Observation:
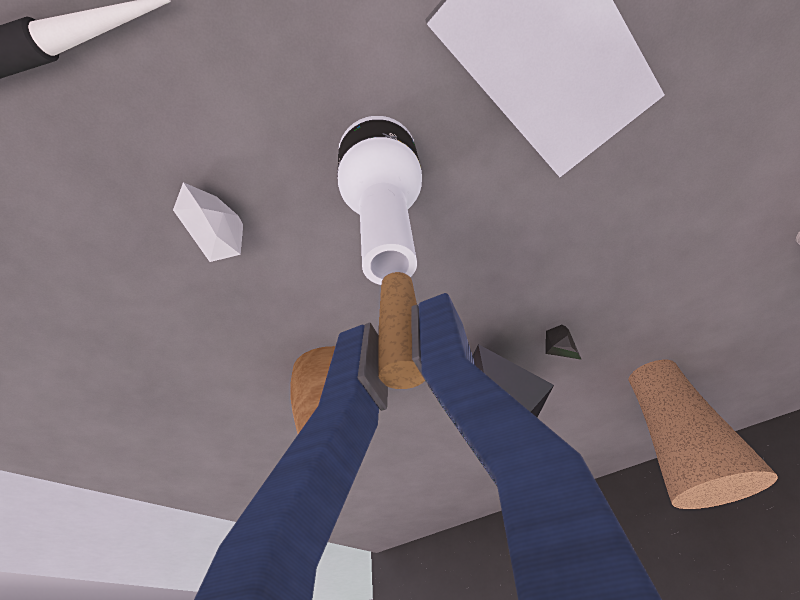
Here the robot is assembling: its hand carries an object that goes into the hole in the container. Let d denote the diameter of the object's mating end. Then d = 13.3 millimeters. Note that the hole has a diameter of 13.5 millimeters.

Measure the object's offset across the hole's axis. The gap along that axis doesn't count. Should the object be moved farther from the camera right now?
No

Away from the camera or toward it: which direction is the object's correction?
Toward the camera.

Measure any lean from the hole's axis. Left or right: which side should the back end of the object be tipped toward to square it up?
Right

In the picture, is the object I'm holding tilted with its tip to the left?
No

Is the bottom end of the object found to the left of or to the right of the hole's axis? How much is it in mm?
right, 2 mm
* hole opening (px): (389, 265)
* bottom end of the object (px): (396, 283)
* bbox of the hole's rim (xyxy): [370, 250, 409, 279]
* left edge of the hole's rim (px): (370, 267)
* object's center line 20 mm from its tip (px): (400, 327)
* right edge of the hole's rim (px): (409, 263)
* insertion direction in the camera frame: [-0.09, -0.71, 0.69]
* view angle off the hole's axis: 41 degrees
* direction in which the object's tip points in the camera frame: [-0.06, -0.72, 0.69]
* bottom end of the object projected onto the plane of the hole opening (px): (395, 272)
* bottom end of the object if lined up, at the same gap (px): (390, 276)
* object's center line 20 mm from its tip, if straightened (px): (402, 327)
